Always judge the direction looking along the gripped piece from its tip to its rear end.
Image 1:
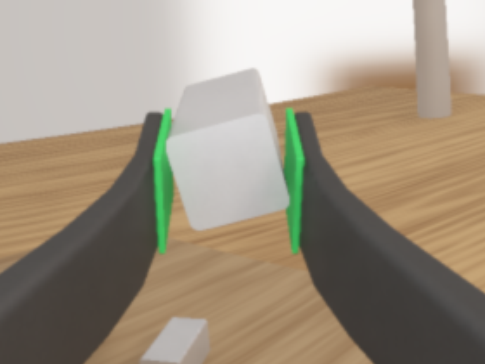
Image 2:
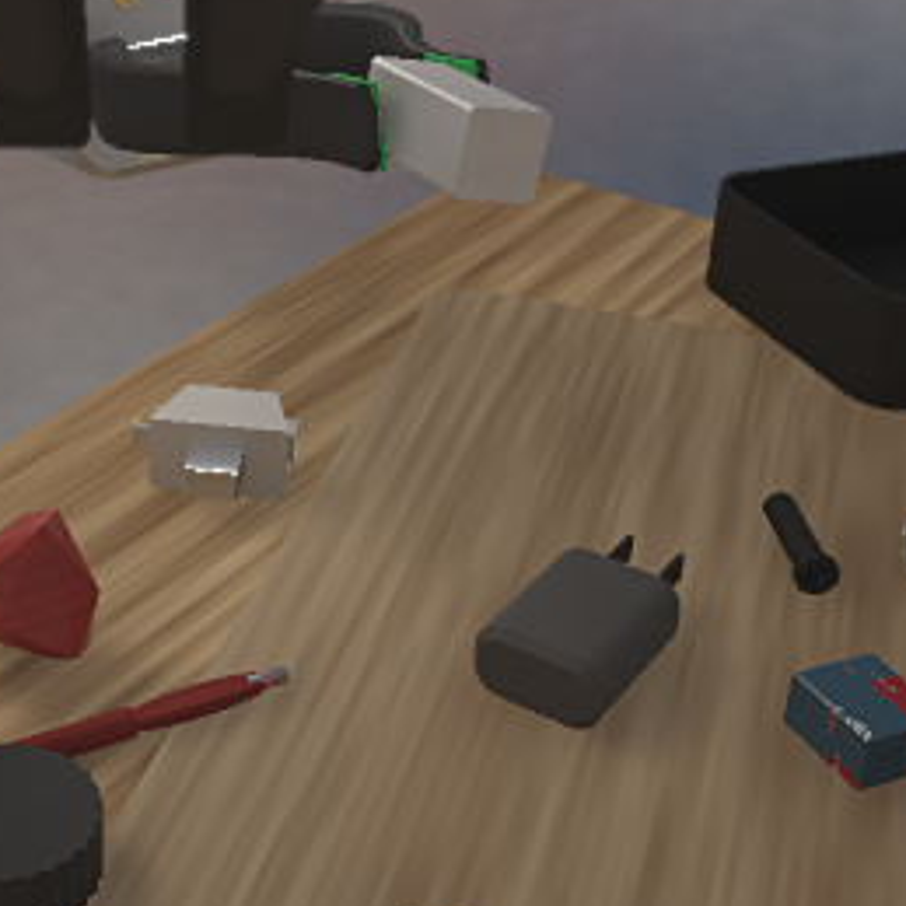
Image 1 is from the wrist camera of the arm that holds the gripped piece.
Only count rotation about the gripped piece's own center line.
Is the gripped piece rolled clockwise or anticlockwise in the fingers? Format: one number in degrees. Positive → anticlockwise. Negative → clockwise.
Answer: -16

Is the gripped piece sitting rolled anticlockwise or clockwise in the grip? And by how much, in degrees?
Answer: Clockwise, 16°
